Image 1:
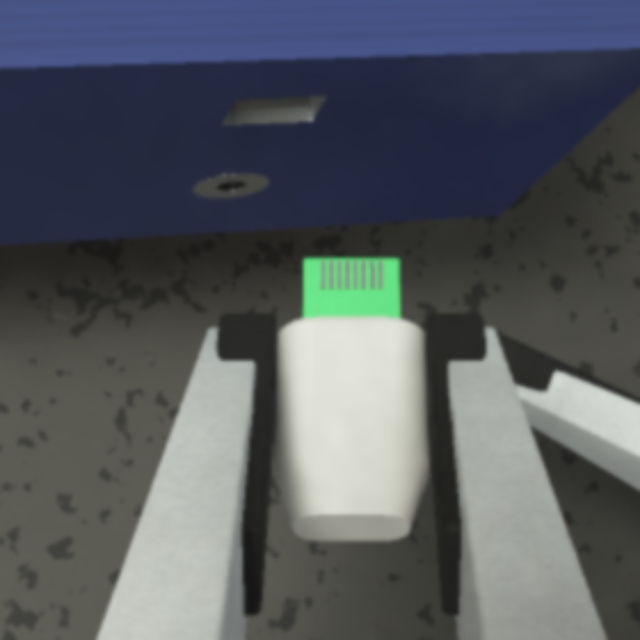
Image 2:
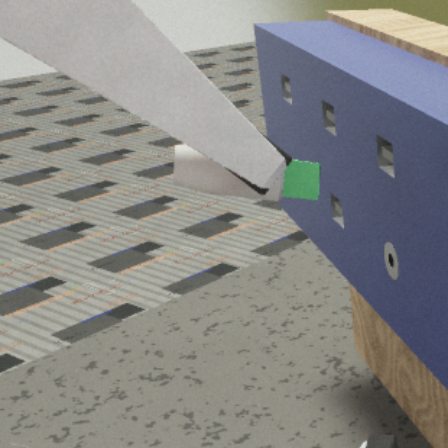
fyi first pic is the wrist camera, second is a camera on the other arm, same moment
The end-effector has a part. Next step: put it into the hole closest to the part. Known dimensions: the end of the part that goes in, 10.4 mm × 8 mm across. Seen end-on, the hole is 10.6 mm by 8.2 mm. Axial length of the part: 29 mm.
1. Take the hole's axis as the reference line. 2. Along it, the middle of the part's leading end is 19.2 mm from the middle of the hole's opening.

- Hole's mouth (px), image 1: (274, 110)
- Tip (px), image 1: (351, 274)
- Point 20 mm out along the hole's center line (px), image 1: (295, 281)
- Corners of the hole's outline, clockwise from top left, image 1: (234, 99), (327, 95), (311, 121), (221, 124)
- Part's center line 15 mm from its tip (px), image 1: (351, 399)
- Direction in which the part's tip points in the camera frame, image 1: [0.00, -0.82, 0.57]
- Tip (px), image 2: (316, 181)
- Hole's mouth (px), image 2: (385, 155)
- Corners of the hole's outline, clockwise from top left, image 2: (376, 133), (392, 144), (394, 178), (378, 166)
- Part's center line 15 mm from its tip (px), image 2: (245, 172)
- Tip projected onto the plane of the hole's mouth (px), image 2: (396, 170)
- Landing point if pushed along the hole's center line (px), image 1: (329, 113)
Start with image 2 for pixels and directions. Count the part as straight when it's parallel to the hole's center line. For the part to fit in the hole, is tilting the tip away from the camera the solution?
Yes
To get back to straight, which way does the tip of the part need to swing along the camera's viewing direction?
Away from the camera
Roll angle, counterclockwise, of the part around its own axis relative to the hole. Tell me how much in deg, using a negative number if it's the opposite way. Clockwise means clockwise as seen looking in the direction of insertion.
13
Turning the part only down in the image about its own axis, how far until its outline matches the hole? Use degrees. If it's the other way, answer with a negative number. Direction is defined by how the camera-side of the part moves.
13
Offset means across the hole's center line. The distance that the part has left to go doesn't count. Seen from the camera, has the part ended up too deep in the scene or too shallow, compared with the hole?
Too shallow
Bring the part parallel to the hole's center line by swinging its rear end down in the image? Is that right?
Yes
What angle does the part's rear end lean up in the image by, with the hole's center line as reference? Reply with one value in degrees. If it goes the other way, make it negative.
15
